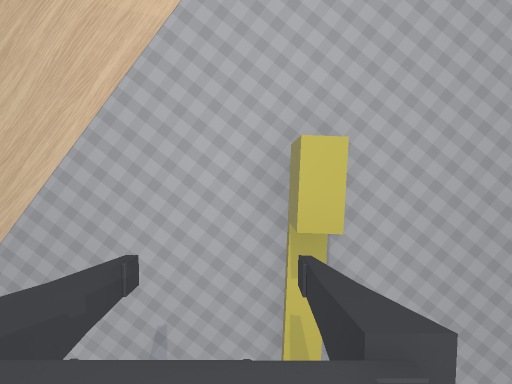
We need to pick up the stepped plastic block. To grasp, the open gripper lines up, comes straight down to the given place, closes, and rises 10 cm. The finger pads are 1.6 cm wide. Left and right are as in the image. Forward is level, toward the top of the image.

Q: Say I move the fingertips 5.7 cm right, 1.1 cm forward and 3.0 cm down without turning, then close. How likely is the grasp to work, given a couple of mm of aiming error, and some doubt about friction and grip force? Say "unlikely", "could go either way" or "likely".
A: could go either way
